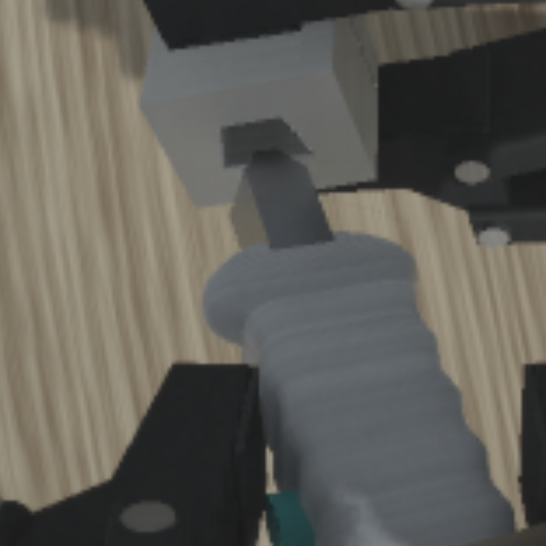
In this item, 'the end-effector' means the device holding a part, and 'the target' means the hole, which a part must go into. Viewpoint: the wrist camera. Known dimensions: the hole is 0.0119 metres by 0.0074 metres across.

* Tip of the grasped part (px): (263,158)
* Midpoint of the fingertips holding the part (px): (392,427)
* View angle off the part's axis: 49°
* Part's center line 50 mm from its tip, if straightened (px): (233,512)
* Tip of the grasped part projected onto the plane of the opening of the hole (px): (264,153)
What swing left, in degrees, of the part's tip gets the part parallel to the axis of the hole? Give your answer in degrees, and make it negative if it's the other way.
-18
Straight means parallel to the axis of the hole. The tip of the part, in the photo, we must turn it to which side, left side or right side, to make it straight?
right
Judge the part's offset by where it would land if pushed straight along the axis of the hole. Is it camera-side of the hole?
No.
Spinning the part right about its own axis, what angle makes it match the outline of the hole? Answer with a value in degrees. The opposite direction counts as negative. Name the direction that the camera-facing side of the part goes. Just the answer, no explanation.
-23
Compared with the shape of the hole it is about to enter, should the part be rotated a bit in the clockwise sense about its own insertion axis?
No
